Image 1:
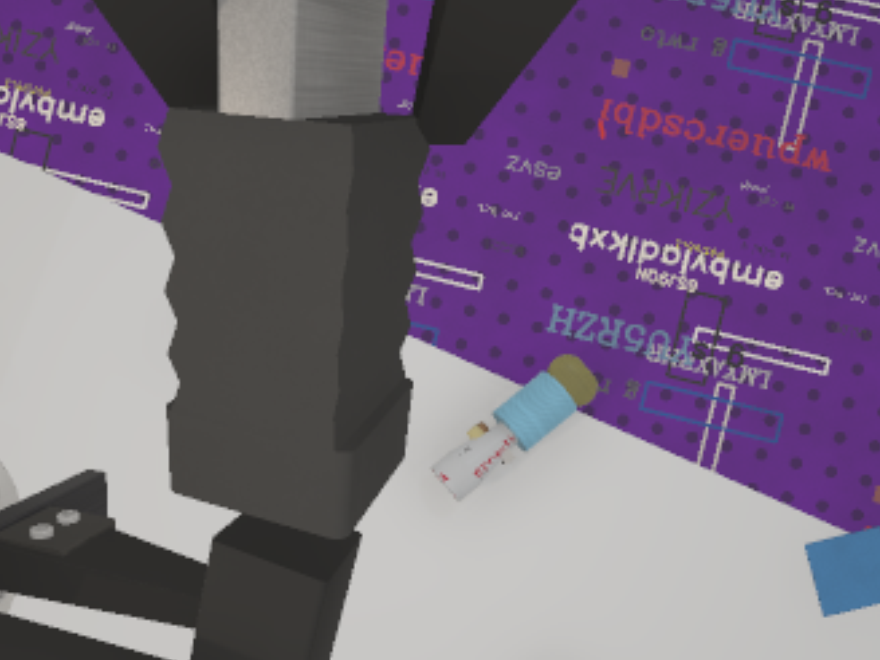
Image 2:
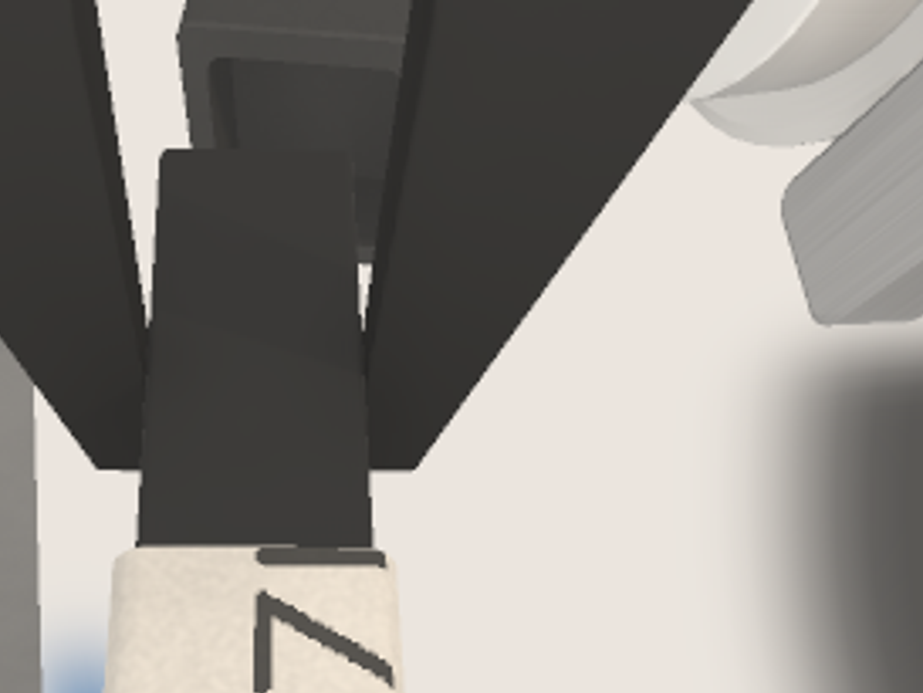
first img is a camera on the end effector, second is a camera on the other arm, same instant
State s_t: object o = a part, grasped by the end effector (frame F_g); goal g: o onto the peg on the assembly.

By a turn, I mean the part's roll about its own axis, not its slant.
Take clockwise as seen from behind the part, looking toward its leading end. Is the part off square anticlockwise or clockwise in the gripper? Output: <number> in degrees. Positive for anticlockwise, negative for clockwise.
-22.8
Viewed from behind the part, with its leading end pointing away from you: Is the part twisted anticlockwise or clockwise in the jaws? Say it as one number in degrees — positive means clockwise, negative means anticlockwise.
22.8
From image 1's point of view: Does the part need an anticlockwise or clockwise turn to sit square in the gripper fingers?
Anticlockwise
